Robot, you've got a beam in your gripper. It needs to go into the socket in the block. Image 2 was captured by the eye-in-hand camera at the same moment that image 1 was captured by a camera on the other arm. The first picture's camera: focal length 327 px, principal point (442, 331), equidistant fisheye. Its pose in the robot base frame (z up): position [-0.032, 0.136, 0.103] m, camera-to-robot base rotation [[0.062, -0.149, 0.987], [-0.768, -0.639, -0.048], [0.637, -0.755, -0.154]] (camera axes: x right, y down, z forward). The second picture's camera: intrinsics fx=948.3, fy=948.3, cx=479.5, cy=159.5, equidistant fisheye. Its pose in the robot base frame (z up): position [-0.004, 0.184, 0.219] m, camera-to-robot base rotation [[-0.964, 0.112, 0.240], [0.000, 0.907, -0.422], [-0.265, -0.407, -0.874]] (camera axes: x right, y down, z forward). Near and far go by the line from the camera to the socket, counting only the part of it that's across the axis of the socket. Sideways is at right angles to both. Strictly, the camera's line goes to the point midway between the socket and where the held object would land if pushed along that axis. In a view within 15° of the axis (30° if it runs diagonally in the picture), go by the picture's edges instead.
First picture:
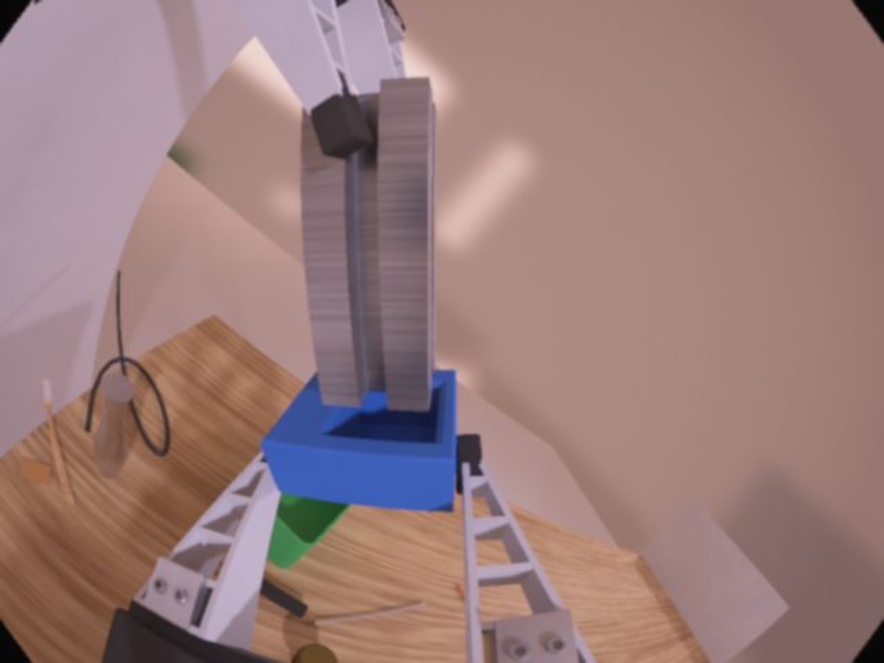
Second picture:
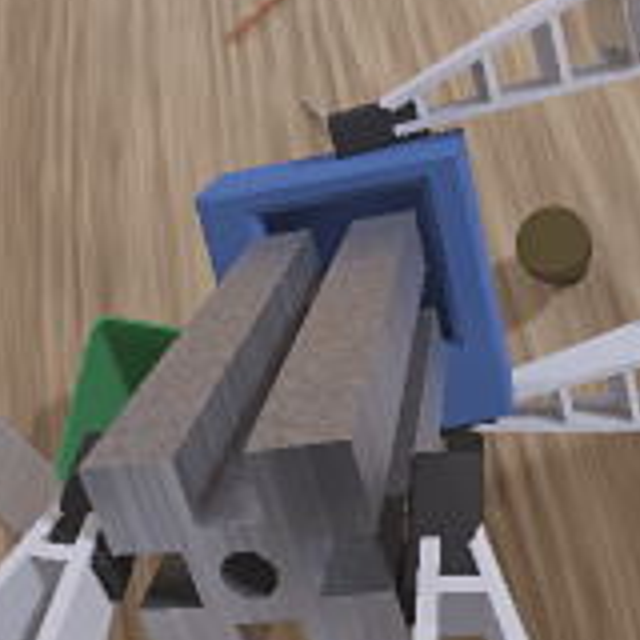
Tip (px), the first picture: (384, 381)
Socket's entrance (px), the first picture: (388, 405)
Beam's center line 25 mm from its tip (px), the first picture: (379, 303)
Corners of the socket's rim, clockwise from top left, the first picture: (354, 379), (440, 383), (435, 439), (326, 431)
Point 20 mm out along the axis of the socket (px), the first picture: (384, 348)
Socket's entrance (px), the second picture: (356, 281)
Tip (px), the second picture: (350, 301)
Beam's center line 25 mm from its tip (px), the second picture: (329, 357)
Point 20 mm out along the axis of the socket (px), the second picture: (341, 320)
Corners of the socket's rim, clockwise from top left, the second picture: (257, 217), (420, 187), (454, 343), (297, 367)
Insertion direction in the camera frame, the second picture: [0.01, -0.22, 0.98]
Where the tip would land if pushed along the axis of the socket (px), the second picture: (356, 285)
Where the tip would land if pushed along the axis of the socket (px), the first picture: (386, 405)
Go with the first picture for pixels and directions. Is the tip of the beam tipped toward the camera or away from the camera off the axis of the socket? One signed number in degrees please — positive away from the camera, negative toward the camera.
0.0
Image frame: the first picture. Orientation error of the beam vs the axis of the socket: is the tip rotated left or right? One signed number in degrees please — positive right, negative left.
0.0
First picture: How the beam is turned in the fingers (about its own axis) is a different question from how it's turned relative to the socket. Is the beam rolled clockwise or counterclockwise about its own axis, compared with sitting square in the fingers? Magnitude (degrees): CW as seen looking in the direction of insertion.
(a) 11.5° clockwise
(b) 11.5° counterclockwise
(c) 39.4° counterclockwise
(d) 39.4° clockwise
b
